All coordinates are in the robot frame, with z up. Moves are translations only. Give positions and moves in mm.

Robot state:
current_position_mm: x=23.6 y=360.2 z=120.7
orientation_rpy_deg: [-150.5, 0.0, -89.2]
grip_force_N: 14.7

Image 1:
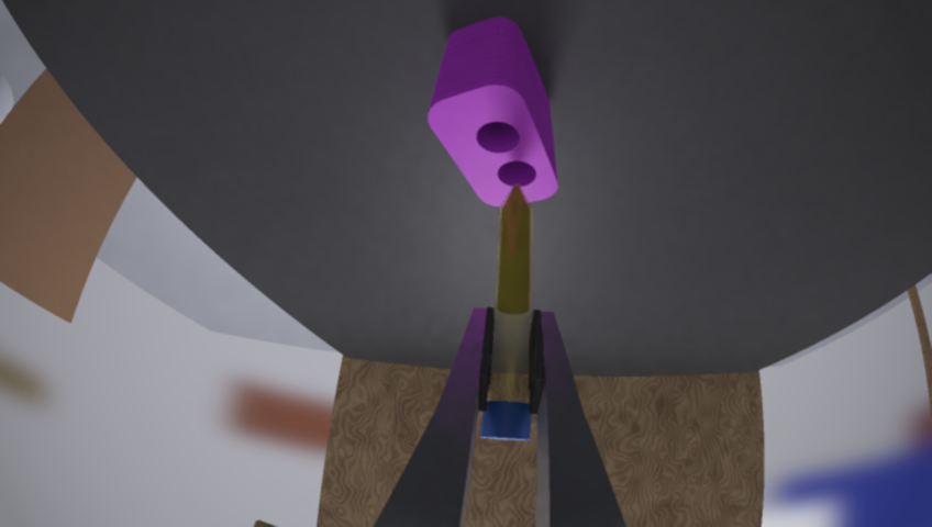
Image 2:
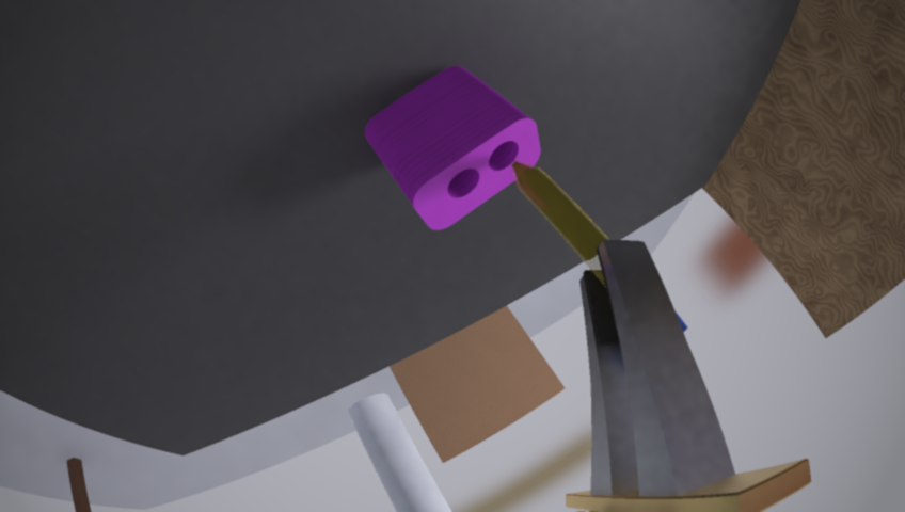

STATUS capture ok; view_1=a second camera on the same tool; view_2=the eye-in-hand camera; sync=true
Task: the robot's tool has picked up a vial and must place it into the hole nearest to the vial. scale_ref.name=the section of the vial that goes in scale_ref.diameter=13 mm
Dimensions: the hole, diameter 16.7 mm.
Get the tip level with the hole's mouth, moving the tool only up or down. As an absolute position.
x=23.6 y=360.2 z=114.8
